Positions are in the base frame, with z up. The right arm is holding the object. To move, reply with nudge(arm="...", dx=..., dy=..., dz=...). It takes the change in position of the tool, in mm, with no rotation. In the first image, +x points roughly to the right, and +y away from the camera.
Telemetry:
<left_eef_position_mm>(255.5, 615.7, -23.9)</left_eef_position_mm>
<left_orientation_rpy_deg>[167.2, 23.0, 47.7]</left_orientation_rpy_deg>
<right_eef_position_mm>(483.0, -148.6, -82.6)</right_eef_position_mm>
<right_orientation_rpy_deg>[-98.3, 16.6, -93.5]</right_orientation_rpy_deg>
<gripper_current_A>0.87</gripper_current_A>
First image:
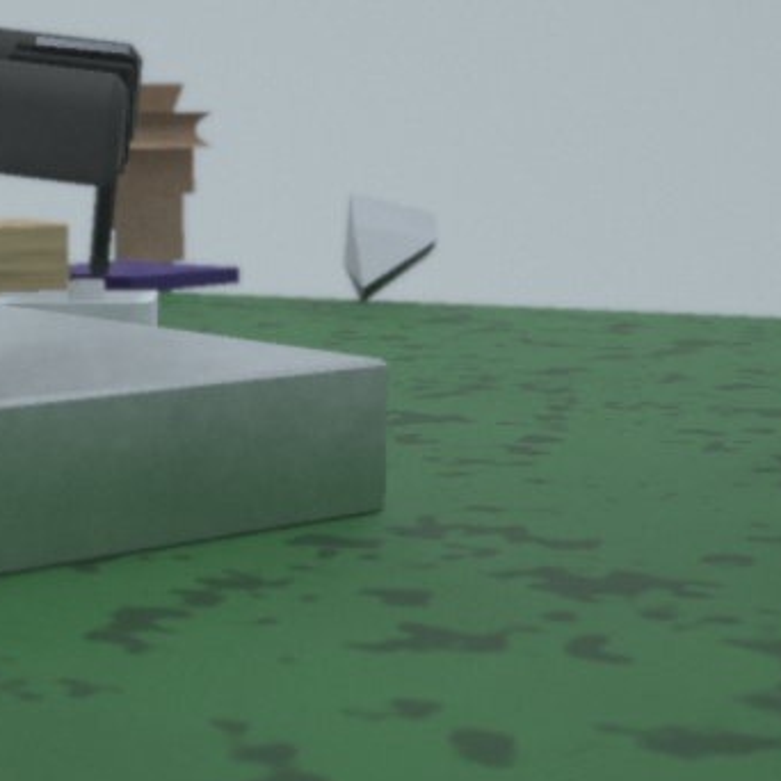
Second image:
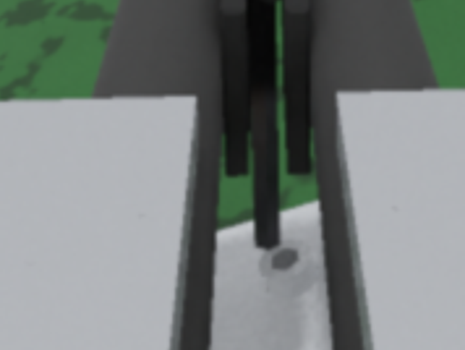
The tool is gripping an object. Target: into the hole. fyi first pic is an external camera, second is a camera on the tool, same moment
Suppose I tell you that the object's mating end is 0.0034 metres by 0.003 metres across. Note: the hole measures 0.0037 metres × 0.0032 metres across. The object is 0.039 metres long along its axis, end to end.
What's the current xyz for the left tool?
(255.5, 615.7, -23.9)
